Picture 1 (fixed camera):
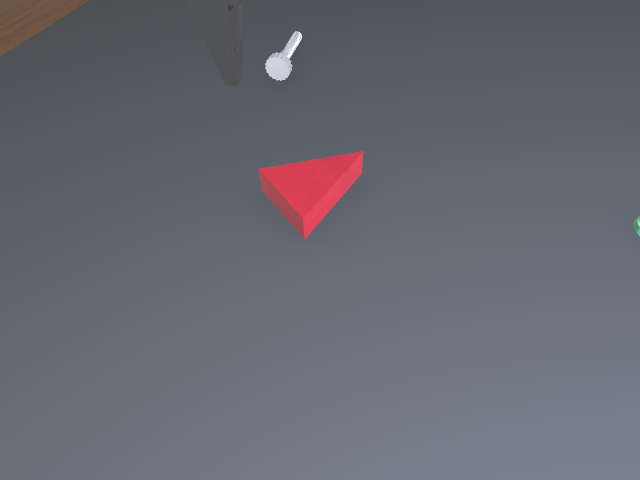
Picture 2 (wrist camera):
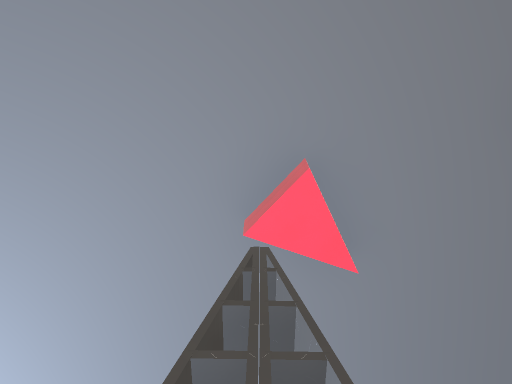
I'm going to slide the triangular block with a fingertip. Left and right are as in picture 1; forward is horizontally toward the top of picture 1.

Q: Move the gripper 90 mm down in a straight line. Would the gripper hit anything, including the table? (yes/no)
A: no
